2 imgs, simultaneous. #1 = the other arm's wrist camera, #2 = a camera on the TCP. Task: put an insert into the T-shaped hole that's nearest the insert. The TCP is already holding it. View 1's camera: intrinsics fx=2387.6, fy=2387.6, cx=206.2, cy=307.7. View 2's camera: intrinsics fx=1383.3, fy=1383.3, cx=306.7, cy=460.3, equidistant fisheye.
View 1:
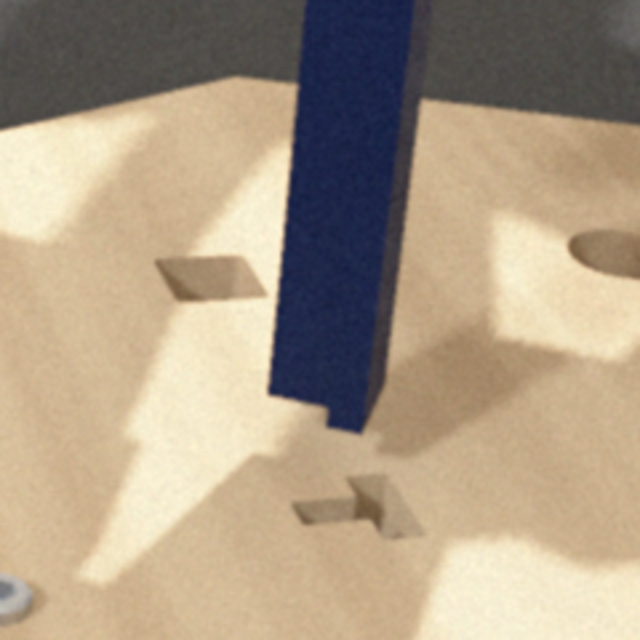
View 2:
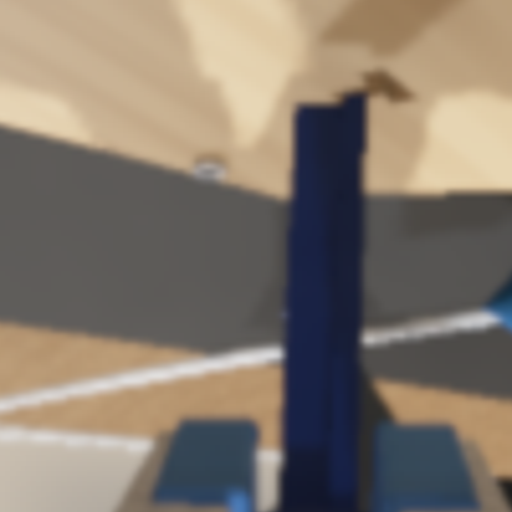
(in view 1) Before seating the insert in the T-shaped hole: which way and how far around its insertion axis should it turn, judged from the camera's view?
counterclockwise 32°
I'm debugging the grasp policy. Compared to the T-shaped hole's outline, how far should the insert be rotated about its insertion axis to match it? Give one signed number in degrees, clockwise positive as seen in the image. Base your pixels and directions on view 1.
-32°
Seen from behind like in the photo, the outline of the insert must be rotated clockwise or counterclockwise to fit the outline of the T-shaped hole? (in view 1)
counterclockwise
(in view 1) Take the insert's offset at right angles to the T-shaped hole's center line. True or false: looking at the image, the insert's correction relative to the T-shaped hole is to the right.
True
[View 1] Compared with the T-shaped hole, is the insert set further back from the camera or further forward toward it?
Further back
